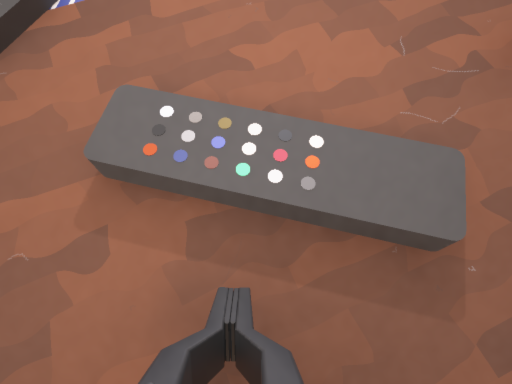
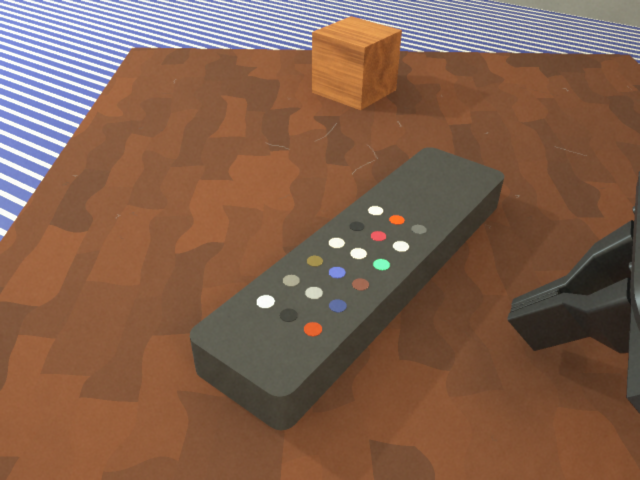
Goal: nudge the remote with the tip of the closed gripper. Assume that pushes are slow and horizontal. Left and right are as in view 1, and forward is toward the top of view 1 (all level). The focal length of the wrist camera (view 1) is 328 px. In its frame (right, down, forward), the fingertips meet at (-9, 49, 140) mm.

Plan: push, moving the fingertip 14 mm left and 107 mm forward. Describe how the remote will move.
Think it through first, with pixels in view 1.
The push goes from (234, 305) to (214, 105).
In view 1, it goes mostly up.
The center of mass is at (271, 163).
The push's line passes left of the center of mass.
Pushing up, left of the center of mass, turns it clockwise.
Answer: It slides, and turns clockwise by about 35° (seen from above).
